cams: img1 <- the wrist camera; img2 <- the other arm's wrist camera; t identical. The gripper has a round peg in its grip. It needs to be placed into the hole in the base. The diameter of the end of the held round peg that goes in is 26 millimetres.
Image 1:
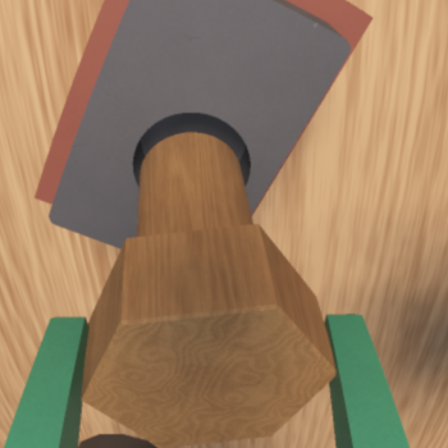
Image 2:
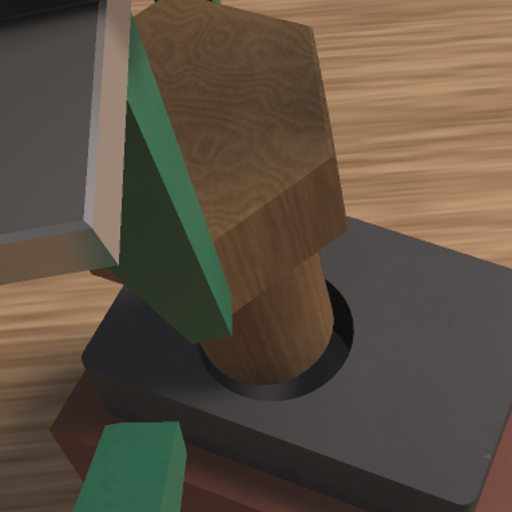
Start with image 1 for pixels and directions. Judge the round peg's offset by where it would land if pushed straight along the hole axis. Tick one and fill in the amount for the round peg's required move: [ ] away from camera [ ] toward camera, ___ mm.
Toward camera, 1.5 mm
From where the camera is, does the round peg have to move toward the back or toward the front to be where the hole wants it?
front
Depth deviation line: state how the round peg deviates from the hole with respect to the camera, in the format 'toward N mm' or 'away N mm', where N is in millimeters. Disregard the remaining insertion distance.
away 1.5 mm
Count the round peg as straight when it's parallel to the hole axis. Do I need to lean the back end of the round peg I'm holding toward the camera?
Yes.
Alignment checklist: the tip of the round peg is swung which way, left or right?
left
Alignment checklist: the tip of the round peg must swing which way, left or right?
right
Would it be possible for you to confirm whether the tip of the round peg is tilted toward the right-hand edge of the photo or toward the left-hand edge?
It is tilted toward the left-hand edge.
